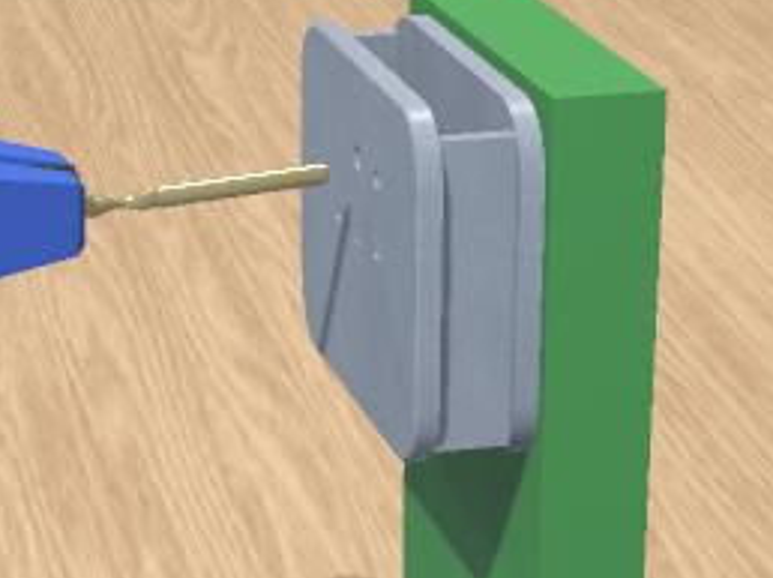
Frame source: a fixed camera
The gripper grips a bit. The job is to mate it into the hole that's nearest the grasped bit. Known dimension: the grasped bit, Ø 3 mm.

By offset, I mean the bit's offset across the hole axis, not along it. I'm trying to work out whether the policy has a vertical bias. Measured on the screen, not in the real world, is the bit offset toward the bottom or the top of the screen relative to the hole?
Bottom
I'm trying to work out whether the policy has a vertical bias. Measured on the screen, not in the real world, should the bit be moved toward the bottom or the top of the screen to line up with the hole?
Top
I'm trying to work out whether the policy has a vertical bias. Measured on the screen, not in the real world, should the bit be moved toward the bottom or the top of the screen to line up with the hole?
Top
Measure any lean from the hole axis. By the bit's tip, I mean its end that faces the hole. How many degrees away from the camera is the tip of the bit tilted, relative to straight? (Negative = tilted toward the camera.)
6°
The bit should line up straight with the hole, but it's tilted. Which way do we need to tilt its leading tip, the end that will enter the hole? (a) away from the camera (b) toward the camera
b
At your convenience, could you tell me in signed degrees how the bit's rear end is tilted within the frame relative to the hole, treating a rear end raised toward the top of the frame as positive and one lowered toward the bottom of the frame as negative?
-4°
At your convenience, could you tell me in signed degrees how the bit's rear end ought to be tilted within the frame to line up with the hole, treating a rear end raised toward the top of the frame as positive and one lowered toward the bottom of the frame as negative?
+4°
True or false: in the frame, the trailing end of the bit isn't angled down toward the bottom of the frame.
False
